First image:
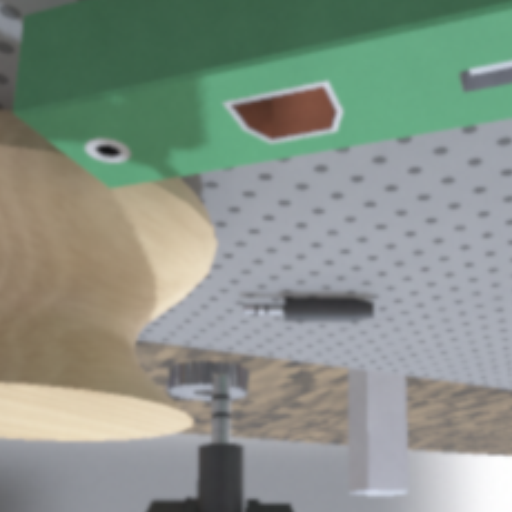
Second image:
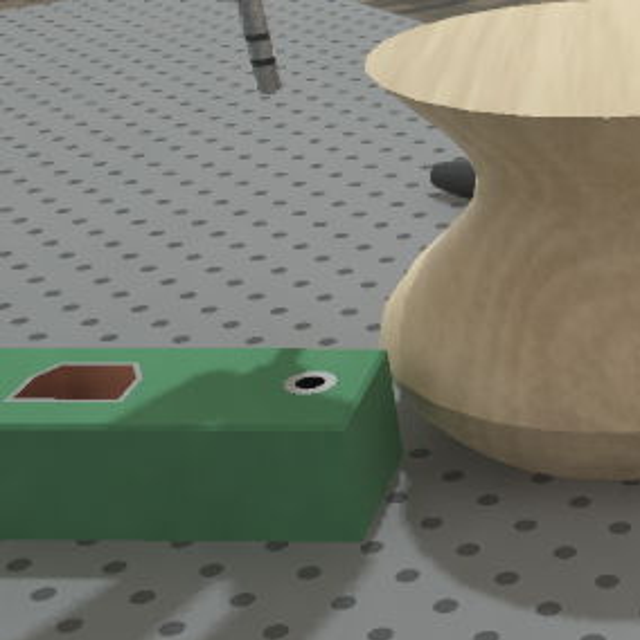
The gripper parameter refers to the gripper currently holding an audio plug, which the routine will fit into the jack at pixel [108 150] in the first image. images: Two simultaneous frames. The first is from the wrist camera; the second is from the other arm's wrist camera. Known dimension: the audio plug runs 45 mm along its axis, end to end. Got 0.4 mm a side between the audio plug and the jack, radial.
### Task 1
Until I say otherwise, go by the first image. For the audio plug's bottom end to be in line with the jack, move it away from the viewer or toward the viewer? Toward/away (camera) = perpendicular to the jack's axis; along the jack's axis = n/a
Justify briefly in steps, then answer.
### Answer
The first image: tip at x=221, y=375, jack at x=108, y=150
The second image: tip at x=270, y=92, jack at x=310, y=382
Let g be the gap along the axis, d the offset away from the first image's camera, and s the offset to the right in the first image
s ≈ 22.0 mm
In the first image it looks 37.9 mm out along the axis: 0.87 g + 0.49 d - 0.05 s = 37.9
In the second image it looks 1.9 mm across the axis (right is positive): 0.78 d - 0.63 s = 1.9
Solving: g = 33.4 mm, d = 20.2 mm
Answer: toward
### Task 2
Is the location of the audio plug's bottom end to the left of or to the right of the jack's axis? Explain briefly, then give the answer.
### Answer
Tip at x=221, y=375, jack at x=108, y=150
Gap along the axis ≈ 33.4 mm
Pushed straight in, it lands at x=226, y=215
Its miss has a component of 121.1 px to the right
Scale that way ≈ 5.51 px/mm
Offset = 121.1 / 5.51 = 22.0 mm
Answer: right
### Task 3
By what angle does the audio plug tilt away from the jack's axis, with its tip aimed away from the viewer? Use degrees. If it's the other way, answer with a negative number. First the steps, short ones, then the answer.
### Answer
If it were straight, the audio plug would be seen about 77° from end-on
It's seen about 74° from end-on
Its back end leans 77 - 74 = 3° toward the viewer, so its tip points away from the viewer
Answer: 3
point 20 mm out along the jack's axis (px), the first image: x=99, y=260
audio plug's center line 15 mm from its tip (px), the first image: x=221, y=452
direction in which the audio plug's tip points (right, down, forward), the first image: [-0.04, -0.96, 0.28]
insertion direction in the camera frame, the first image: [0.00, -0.97, 0.24]
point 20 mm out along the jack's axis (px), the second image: x=285, y=248
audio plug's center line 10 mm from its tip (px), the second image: x=253, y=22
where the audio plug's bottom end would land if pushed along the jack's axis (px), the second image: x=308, y=303
